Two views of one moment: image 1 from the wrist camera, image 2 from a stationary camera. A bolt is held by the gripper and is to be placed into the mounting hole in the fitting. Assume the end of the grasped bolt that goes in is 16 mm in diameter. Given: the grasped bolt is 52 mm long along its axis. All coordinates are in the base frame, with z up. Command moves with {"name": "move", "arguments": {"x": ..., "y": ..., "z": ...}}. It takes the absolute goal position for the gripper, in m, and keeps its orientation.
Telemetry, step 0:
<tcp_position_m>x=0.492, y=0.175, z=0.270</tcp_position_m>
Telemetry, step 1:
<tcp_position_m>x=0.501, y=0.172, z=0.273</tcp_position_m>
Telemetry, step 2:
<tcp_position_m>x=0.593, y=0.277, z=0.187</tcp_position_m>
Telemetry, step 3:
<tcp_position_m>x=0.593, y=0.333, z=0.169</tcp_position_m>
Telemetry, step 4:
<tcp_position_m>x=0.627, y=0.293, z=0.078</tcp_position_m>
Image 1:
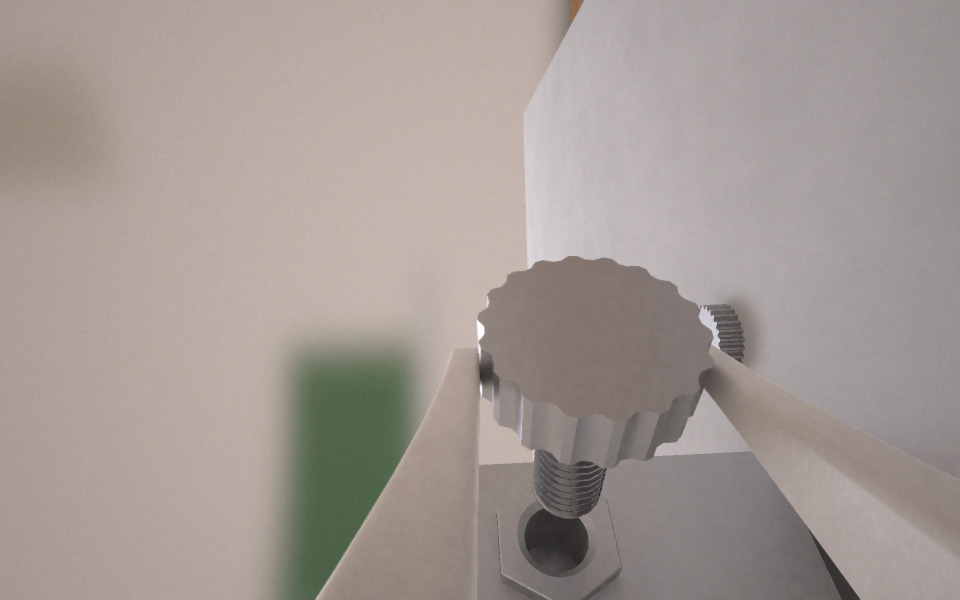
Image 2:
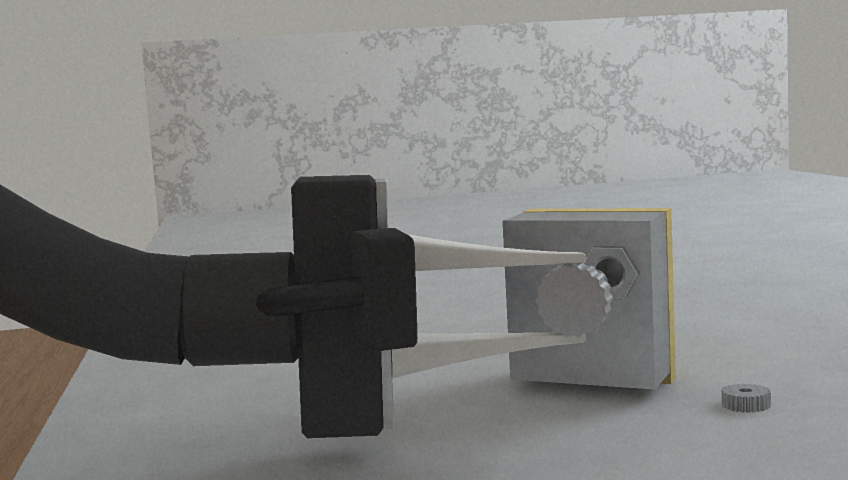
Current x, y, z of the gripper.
x=0.627, y=0.293, z=0.078
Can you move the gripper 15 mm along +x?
{"name": "move", "arguments": {"x": 0.642, "y": 0.293, "z": 0.078}}
